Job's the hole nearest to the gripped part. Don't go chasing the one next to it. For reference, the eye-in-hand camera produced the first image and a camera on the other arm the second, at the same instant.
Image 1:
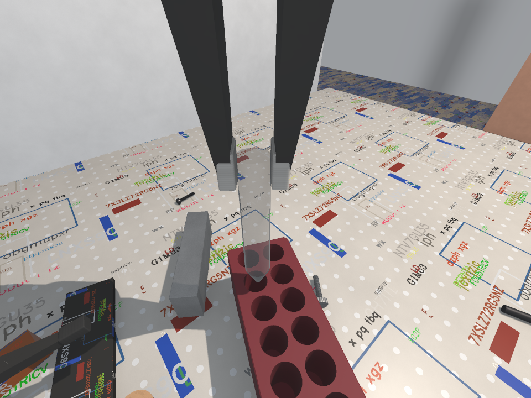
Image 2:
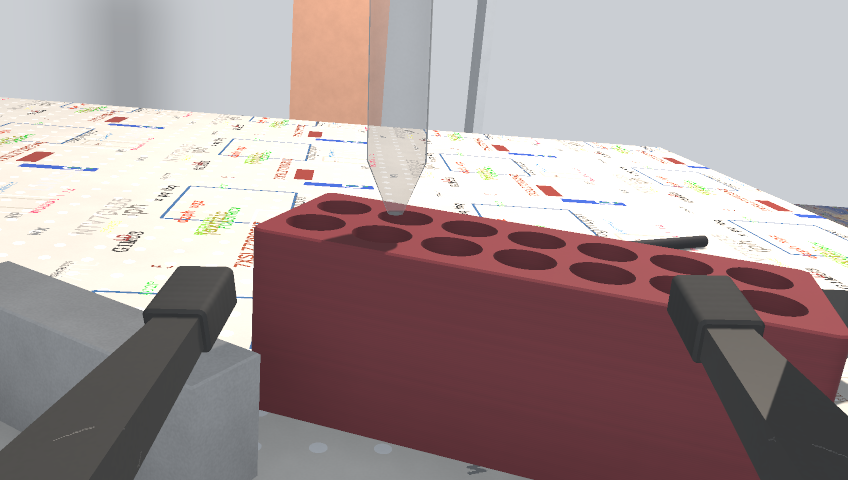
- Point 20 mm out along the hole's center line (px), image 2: [386, 174]
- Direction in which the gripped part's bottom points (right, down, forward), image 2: [-0.04, 0.96, 0.27]
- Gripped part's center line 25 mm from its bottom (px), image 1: [257, 259]
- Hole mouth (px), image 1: [255, 280]
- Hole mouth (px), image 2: [382, 233]
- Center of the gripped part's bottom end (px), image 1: [258, 279]
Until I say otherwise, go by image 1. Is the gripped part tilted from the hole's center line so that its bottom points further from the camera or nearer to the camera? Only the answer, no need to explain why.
Nearer
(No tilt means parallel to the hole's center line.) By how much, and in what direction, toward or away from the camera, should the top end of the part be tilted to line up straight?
3° toward the camera
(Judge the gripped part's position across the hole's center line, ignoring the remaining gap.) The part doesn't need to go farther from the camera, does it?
Yes, it does.
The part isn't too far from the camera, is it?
No, it isn't.
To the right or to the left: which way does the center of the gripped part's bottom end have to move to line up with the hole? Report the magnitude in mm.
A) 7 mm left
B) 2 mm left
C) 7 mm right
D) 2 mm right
B
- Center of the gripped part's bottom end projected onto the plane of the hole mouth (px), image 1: [258, 284]
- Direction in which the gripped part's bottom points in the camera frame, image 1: [0.01, 0.80, 0.61]
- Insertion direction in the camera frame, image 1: [0.00, 0.76, 0.65]
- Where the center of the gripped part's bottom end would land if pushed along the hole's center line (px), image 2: [393, 234]
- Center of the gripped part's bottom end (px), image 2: [395, 213]
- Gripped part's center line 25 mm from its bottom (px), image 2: [397, 136]
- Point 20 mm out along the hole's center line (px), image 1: [255, 267]
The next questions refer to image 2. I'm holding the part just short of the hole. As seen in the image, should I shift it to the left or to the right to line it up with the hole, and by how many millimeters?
To the left, 4 mm
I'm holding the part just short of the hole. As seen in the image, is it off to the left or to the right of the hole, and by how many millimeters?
To the right, 4 mm
